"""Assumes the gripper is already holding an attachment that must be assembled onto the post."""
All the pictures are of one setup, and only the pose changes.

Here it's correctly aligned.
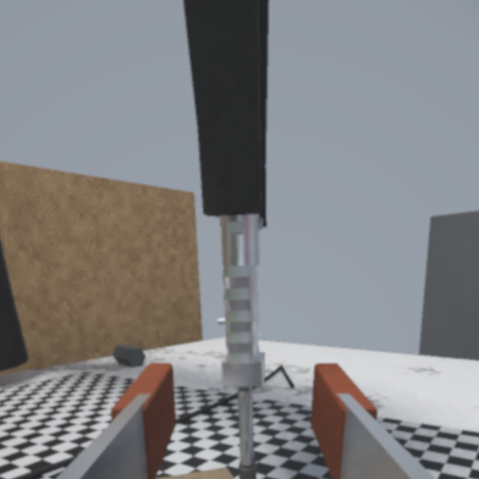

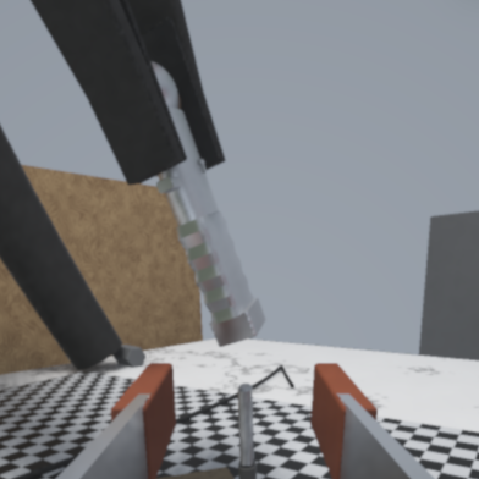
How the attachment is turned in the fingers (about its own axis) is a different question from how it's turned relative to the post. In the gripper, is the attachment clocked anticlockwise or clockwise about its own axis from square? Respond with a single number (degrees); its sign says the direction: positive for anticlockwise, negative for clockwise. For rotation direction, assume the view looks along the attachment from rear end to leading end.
4
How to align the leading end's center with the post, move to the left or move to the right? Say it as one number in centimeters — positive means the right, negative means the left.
0.00
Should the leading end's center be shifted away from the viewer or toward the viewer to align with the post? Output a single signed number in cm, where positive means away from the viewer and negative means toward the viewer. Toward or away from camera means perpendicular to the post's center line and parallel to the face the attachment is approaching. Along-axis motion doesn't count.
0.00
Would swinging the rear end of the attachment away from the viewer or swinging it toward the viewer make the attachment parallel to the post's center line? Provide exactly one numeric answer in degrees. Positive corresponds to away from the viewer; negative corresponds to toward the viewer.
7
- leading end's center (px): (243, 333)

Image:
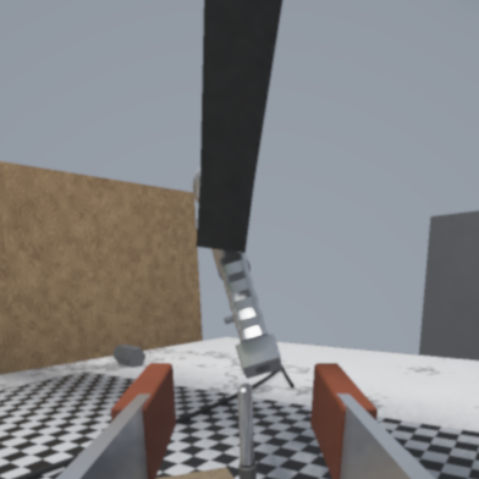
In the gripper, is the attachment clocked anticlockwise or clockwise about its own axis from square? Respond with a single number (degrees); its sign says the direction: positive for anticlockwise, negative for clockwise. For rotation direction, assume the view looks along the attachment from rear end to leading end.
7
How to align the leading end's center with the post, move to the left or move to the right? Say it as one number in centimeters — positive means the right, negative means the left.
-0.69
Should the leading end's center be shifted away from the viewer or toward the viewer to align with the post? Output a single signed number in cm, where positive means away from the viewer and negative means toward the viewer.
-0.03
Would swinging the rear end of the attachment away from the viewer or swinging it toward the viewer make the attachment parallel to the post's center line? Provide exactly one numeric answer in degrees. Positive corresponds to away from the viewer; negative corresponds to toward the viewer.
-25
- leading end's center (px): (262, 369)

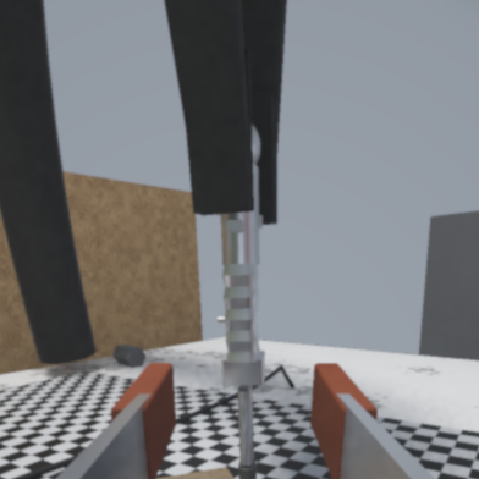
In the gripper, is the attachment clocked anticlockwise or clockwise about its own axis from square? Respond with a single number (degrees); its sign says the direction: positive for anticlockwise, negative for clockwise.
11
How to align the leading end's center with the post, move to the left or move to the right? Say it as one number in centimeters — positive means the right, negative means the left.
-0.01
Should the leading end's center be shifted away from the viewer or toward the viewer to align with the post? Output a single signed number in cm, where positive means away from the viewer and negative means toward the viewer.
0.02
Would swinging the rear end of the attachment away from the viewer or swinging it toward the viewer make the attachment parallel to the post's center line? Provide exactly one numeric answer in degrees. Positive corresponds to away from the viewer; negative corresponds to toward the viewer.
0
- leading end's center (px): (245, 379)

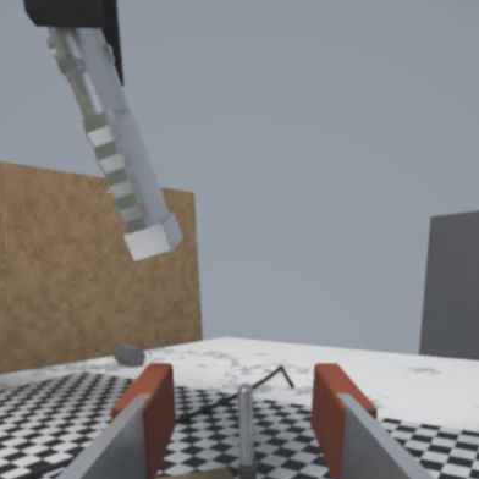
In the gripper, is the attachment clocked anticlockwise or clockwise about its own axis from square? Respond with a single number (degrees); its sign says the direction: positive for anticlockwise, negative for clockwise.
-14
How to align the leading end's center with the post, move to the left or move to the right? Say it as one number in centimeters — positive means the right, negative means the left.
2.82
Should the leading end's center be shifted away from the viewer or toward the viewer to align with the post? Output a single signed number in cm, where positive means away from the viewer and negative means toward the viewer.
-0.69
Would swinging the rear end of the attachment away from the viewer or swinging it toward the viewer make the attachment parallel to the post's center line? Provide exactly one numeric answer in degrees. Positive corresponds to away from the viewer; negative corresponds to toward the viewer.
14
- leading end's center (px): (159, 249)

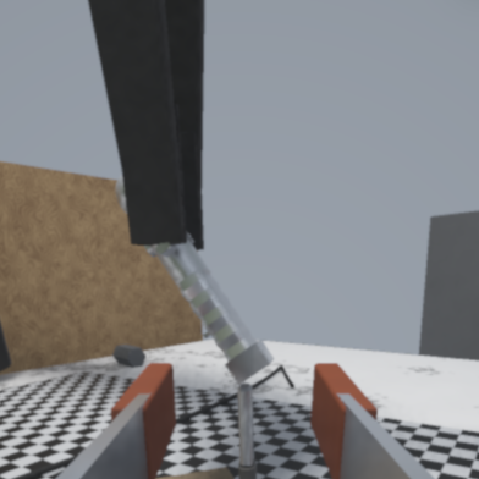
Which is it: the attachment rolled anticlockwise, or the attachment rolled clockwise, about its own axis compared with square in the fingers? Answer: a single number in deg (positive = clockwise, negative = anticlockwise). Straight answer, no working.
-2
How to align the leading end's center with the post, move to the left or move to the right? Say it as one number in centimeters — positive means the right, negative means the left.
-0.48
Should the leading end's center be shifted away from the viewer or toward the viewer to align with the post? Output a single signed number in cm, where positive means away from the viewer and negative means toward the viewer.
-0.20
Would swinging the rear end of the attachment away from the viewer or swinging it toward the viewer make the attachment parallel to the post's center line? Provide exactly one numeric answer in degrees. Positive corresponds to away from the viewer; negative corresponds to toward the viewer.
-10
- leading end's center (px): (257, 371)

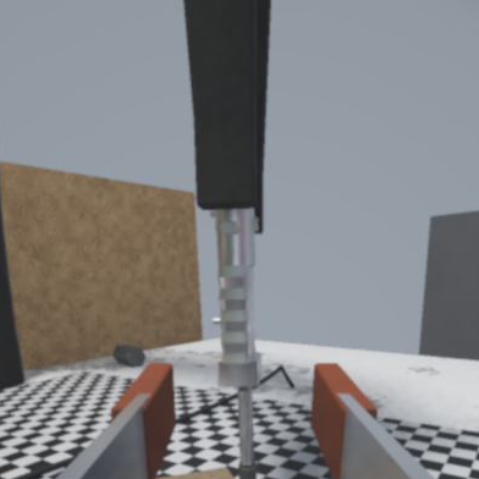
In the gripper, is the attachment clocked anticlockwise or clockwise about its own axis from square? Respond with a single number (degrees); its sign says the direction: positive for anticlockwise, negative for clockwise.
0
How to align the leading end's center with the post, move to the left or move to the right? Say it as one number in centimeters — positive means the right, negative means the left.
0.15
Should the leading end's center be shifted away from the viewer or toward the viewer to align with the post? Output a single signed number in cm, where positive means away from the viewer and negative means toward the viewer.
-0.02
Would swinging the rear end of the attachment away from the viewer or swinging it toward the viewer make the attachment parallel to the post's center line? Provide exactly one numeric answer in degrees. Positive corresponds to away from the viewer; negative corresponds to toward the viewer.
0
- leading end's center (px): (240, 380)

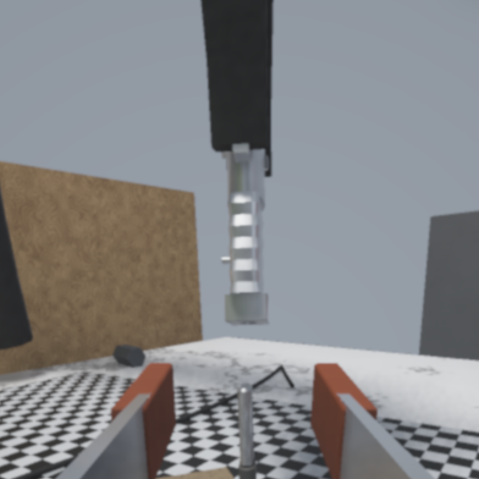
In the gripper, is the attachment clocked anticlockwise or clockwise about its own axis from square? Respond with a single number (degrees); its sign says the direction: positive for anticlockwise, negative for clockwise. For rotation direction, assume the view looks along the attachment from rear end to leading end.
0
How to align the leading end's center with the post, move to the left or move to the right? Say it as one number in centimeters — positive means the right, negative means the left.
-0.20
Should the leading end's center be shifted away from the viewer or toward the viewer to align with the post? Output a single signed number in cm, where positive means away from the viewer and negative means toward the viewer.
0.02
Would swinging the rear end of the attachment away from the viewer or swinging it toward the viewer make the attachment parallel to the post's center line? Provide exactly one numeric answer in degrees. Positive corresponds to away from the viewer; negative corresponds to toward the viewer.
-10
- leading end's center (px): (248, 323)
